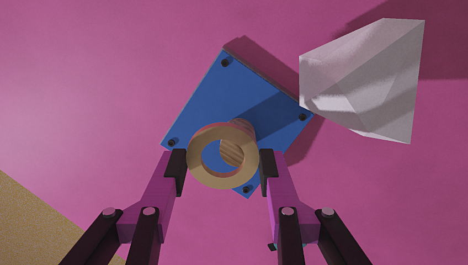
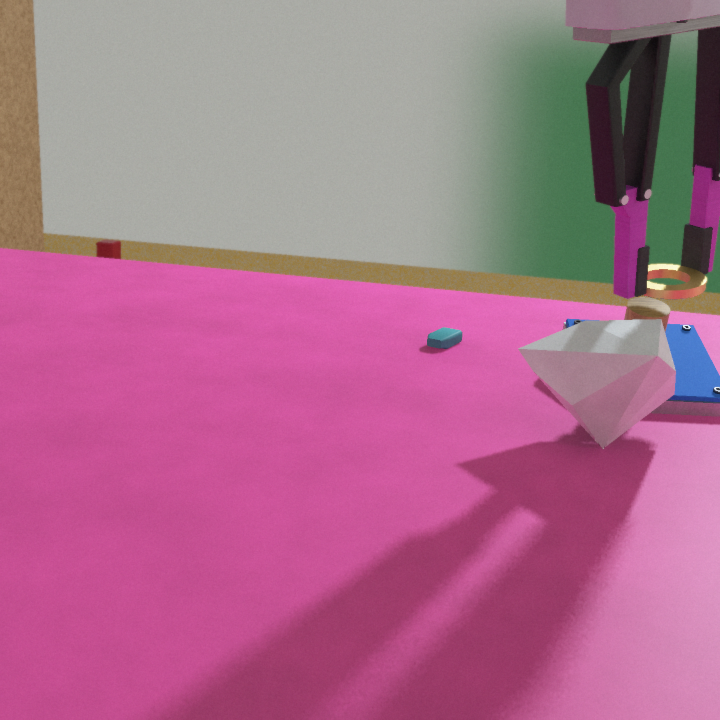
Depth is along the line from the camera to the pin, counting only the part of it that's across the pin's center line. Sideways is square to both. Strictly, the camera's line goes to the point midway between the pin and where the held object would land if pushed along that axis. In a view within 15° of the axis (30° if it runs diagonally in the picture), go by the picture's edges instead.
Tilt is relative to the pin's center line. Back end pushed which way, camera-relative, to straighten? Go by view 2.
Toward the camera.
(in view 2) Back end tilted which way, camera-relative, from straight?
Away from the camera.
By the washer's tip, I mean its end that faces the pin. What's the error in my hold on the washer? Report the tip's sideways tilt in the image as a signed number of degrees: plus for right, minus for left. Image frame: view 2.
7.1°
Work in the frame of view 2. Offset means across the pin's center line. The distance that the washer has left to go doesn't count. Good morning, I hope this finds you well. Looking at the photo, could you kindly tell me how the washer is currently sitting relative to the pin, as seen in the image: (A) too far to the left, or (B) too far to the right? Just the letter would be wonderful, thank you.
B
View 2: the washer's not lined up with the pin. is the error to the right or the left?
to the right
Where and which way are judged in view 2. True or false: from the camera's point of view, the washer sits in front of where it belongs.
False
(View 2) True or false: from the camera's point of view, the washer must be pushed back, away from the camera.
False
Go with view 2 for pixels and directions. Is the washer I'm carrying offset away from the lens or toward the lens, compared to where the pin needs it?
It's offset away from the lens.
